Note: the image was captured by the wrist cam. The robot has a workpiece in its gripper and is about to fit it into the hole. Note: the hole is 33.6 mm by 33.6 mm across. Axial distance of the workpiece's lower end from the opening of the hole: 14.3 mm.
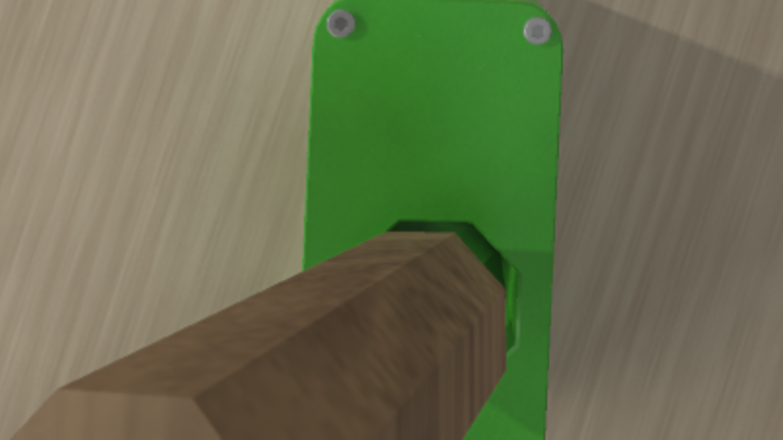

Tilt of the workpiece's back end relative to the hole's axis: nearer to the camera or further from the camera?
Nearer
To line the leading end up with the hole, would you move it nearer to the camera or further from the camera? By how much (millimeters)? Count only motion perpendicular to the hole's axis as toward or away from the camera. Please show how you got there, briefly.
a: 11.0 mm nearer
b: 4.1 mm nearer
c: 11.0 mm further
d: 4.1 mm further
Leading end at (419,325), hole at (431,308)
Gap along the axis ≈ 14.3 mm
Pushed straight in, it lands at (420,288)
Its miss has a component of 20.8 px nearer to the camera
Scale that way ≈ 5.11 px/mm
Offset = 20.8 / 5.11 = 4.1 mm
=> d
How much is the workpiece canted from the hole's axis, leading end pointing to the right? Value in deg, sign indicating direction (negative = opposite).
16
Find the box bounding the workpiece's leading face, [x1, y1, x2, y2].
[336, 231, 506, 425]
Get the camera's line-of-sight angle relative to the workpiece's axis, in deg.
21
